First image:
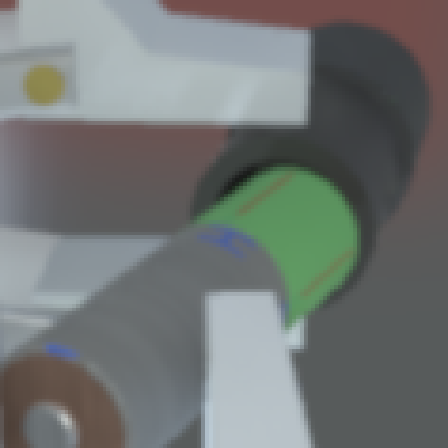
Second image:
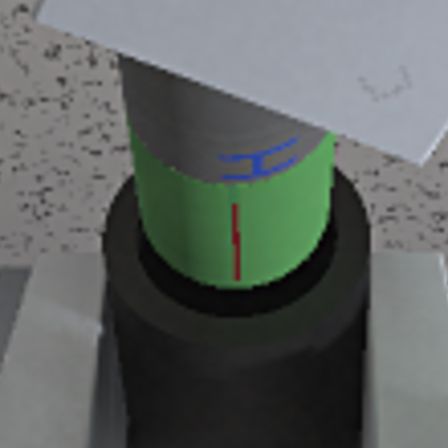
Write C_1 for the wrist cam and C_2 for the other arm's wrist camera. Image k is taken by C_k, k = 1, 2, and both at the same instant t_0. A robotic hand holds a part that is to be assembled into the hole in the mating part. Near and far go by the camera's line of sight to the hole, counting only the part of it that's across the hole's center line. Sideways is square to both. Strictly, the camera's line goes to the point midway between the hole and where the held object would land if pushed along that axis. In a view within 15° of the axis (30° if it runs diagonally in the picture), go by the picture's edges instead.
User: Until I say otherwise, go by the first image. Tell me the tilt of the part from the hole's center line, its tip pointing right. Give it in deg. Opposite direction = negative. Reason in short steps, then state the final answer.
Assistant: Tip at [295, 232]
50 mm back along its center line: [55, 427]
If it were straight, that would be at [194, 435]
The difference has a component of 128.9 px left
At about 12.42 px/mm, that's 128.9 / 12.42 = 10.4 mm
Its rear end leans asin(10.4 / 50) = 12° that way, so its tip points right
Final answer: +12

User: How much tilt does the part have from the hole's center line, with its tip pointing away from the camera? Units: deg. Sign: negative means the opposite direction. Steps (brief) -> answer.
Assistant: Tip at [295, 232]
50 mm back along its center line: [55, 427]
If it were straight, that would be at [194, 435]
The difference has a component of 66.4 px away from the camera
At about 10.83 px/mm, that's 66.4 / 10.83 = 6.1 mm
Its rear end leans asin(6.1 / 50) = 7° that way, so its tip points towards the camera
Final answer: -7

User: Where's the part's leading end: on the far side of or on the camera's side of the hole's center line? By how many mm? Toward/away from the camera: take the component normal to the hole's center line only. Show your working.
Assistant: The first image: tip at [295, 232], hole at [281, 227]
The second image: tip at [234, 201], hole at [236, 234]
Let g be the gap along the axis, d the offset away from the first image's camera, and s the offset to the right in the first image
s ≈ 1.6 mm
In the first image it looks -0.3 mm out along the axis: 0.36 g + 0.93 d - 0.01 s = -0.3
In the second image it looks 2.5 mm out along the axis: 0.61 g - 0.38 d + 0.7 s = 2.5
Solving: g = 1.7 mm, d = -1.0 mm
Final answer: camera's side, 1.0 mm

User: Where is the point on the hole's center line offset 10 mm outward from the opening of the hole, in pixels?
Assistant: [264, 258]

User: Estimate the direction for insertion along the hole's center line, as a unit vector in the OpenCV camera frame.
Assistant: [0.23, -0.34, 0.91]

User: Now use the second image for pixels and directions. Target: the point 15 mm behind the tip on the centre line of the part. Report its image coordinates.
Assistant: [232, 110]

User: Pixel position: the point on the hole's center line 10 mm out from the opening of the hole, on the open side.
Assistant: [232, 149]

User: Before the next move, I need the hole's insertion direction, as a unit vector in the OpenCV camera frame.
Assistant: [0.00, 0.60, 0.80]

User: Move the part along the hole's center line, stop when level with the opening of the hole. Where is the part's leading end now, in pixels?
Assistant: [235, 215]

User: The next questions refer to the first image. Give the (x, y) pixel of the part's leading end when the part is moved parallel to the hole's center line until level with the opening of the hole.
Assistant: [298, 226]

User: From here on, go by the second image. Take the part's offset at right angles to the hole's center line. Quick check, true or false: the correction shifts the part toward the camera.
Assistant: True

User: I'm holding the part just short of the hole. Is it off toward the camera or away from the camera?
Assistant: It's off away from the camera.

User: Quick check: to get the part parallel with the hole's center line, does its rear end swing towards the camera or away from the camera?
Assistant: away

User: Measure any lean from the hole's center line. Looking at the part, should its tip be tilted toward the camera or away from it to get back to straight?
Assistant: toward
